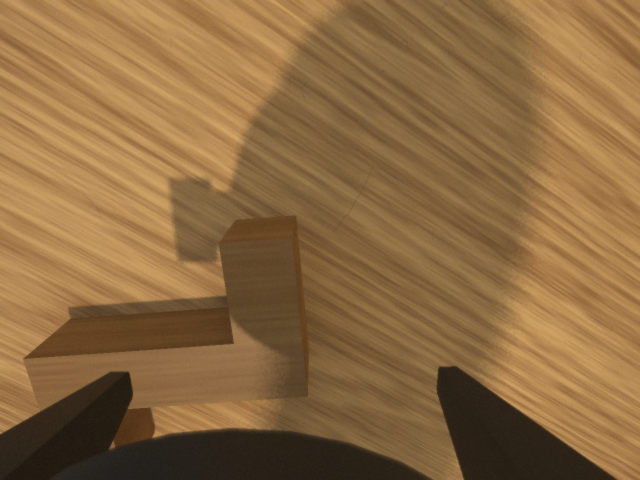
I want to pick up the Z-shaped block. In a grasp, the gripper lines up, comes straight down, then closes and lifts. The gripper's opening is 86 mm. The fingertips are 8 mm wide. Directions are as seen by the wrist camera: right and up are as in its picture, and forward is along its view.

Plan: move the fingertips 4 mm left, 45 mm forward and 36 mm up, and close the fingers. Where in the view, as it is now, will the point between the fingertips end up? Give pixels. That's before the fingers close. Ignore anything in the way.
[283, 247]

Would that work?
Yes.
